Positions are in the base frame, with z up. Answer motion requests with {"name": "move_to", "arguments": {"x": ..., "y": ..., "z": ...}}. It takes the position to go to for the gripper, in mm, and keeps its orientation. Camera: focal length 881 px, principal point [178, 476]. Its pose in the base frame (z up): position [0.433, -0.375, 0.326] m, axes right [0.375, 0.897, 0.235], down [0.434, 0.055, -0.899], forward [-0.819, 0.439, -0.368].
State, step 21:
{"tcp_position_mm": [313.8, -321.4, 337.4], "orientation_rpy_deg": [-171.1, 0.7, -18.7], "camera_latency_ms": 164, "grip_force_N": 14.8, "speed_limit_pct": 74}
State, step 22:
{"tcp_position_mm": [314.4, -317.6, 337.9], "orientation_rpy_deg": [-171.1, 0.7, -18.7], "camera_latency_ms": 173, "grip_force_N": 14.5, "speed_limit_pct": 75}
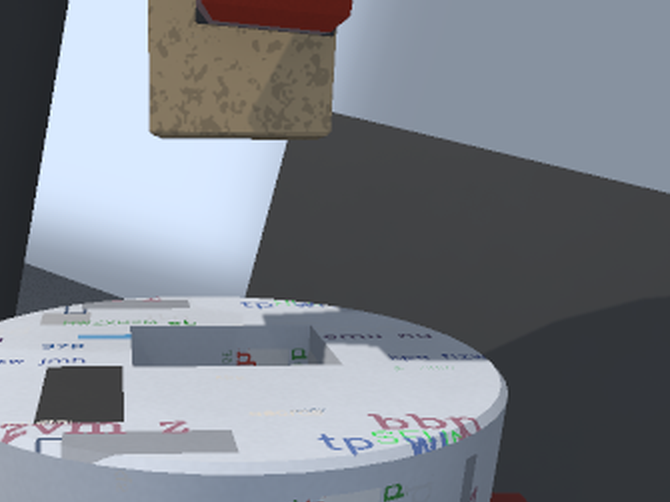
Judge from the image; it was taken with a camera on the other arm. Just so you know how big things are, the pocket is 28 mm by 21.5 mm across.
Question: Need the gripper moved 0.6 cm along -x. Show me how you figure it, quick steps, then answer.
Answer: Now at [314.4, -317.6, 337.9]
Move by [-6.0, 0.0, 0.0]
x: 314.4 - 6.0 = 308.4
y: -317.6 + 0.0 = -317.6
z: 337.9 + 0.0 = 337.9
Answer: {"name": "move_to", "arguments": {"x": 308.4, "y": -317.6, "z": 337.9}}
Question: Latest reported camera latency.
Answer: 173 ms
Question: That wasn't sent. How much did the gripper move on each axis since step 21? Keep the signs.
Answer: [0.6, 3.8, 0.5]
